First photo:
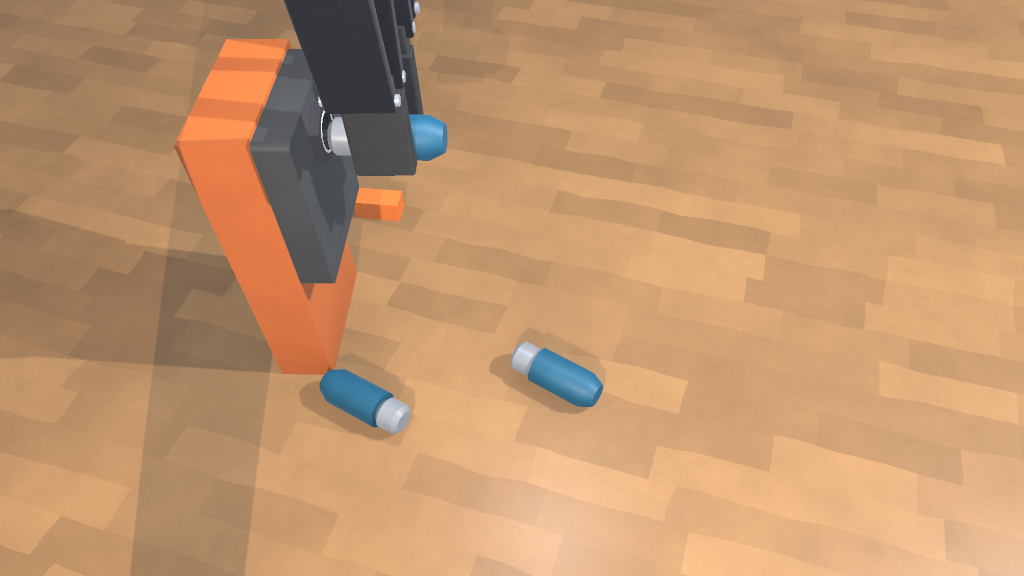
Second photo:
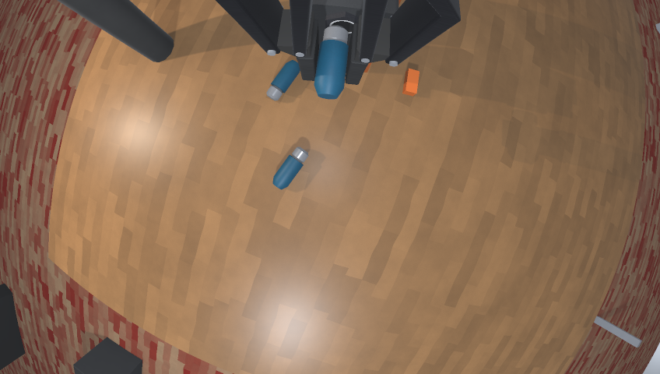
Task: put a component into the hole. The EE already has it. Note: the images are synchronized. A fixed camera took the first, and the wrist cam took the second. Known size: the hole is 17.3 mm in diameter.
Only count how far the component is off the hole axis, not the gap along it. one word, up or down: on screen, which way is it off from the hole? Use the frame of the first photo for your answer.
down
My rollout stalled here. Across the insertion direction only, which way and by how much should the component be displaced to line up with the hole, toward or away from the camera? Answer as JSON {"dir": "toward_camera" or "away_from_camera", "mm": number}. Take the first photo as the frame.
{"dir": "away_from_camera", "mm": 4.0}
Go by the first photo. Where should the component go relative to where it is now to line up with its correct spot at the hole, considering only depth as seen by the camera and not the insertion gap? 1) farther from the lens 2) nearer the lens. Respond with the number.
1
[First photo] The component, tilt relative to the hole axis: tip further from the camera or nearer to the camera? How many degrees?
1.2° further
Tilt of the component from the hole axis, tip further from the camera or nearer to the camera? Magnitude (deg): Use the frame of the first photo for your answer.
1.2° further
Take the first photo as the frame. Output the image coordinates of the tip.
(331,136)
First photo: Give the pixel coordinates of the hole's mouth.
(327,130)
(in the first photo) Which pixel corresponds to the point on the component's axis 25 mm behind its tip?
(386,137)
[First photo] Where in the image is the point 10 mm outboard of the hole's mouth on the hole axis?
(349,130)
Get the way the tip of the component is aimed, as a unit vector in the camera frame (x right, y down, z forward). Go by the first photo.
[-1.00, -0.03, 0.08]
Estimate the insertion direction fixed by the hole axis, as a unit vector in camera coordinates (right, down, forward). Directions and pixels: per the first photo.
[-1.00, -0.01, 0.06]
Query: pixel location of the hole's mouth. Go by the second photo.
(343,27)
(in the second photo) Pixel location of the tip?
(336,29)
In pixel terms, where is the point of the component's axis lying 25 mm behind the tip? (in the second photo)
(332,60)
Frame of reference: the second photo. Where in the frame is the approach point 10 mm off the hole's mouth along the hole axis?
(342,38)
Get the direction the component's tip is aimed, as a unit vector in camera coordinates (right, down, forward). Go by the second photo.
[0.12, -0.99, -0.04]
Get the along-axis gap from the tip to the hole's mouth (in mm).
2.8
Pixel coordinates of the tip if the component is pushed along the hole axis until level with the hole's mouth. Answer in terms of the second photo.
(337,25)
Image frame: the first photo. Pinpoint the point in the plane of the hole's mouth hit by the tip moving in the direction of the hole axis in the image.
(325,136)
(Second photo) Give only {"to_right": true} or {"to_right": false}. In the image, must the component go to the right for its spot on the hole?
{"to_right": true}
